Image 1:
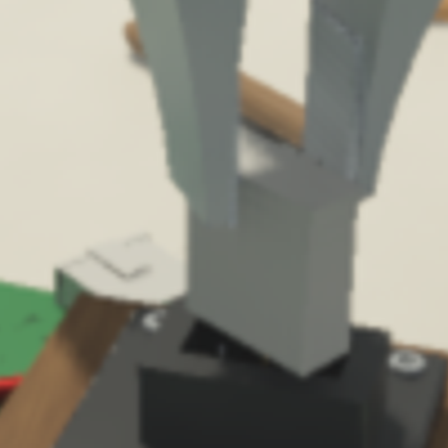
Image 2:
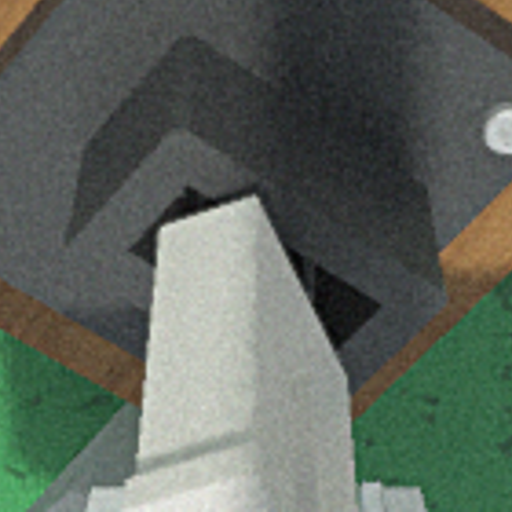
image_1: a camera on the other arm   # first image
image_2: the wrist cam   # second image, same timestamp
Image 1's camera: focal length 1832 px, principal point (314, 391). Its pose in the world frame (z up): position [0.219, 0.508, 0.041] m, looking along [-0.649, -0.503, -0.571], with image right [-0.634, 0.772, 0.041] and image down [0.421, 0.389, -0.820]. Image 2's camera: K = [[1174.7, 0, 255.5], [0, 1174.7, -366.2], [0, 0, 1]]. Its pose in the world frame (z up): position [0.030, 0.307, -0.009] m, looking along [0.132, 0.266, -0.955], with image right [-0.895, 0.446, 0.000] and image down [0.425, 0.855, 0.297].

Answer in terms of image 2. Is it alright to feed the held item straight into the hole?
No. Twist the held item 30 deg counterclockwise, as seen from its tail end. Then guide it straight in.
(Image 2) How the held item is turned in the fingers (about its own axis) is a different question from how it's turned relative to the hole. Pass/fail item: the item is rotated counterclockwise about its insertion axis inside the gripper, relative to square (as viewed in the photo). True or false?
True
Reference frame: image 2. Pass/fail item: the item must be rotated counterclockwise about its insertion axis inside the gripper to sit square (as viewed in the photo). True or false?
False
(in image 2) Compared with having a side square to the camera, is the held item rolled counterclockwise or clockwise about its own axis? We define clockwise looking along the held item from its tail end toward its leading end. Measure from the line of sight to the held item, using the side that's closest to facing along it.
counterclockwise
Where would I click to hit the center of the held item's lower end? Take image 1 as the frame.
(266, 331)
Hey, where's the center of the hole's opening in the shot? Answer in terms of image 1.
(266, 347)
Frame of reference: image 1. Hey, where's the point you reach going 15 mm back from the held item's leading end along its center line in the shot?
(269, 229)
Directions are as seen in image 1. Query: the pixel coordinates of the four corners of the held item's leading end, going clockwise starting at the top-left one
(186, 311), (233, 287), (349, 352), (302, 378)
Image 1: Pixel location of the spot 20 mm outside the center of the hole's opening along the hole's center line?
(270, 211)
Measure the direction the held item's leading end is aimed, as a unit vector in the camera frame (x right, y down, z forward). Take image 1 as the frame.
[-0.04, 0.82, 0.57]
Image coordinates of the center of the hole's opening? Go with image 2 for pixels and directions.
(256, 278)
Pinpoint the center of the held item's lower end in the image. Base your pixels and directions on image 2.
(256, 301)
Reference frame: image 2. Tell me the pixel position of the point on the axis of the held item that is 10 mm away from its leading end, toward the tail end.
(256, 410)
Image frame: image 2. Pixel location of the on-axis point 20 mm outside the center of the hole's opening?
(256, 510)
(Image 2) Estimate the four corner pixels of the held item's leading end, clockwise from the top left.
(160, 224), (255, 192), (346, 374), (256, 402)
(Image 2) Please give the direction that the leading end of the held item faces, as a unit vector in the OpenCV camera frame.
[0.00, -0.30, 0.95]
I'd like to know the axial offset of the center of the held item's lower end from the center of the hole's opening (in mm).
2
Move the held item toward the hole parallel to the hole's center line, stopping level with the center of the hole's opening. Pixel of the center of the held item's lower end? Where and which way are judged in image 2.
(256, 277)
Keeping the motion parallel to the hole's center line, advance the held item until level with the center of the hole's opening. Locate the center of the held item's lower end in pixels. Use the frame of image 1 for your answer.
(266, 347)
